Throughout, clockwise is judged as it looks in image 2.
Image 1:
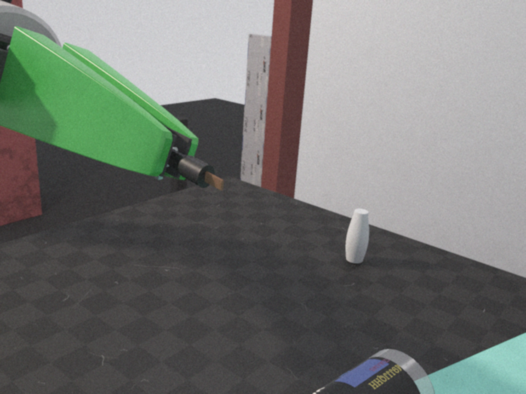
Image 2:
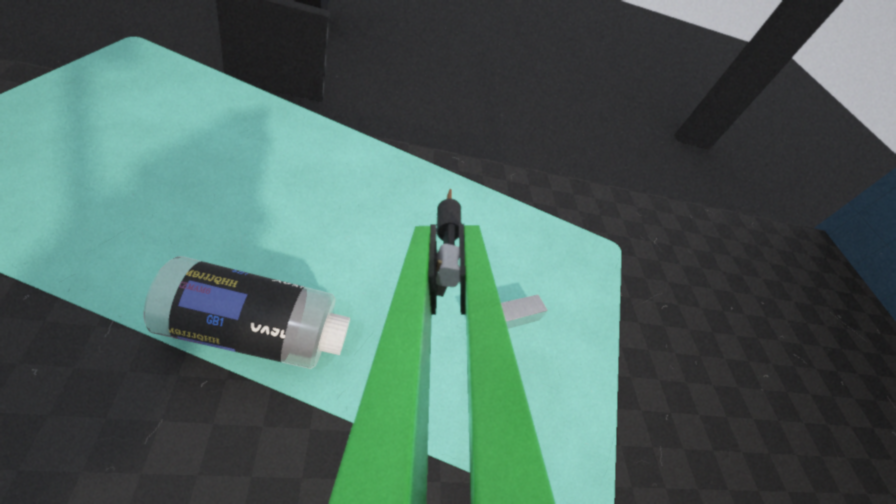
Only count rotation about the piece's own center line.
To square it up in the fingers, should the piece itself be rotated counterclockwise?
Yes
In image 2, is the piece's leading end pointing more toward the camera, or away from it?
Away
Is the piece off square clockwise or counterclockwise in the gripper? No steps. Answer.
Clockwise
